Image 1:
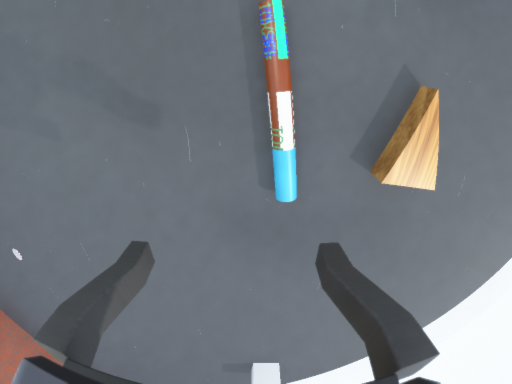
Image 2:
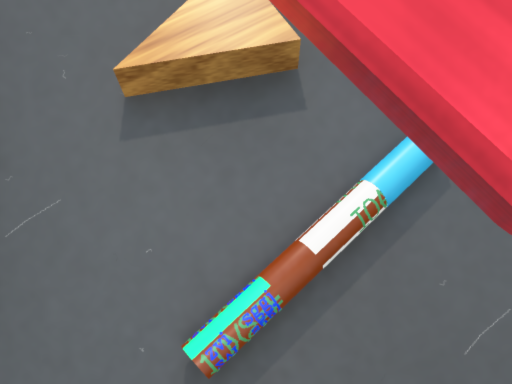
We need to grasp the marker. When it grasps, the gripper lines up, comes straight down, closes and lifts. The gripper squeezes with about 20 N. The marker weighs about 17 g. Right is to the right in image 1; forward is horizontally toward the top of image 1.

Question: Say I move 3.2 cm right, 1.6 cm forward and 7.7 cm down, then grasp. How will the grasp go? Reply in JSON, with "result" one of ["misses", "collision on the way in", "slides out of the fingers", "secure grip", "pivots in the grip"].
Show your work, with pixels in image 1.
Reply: Open fingertips: [227, 163] and [336, 164]
Their height above the table: 0.8 cm
Way in: clear.
The fingers overlap it by 0.8 cm from their tips.
Width at the pads: 1.7 cm
Once gripped, the pads press on it about 5° from head-on.
Weight: about 17 g
Center of mass: [280, 105], 4.2 cm horizontally from the middle of where it's gripped
The pads can hold that.
Answer: {"result": "secure grip"}
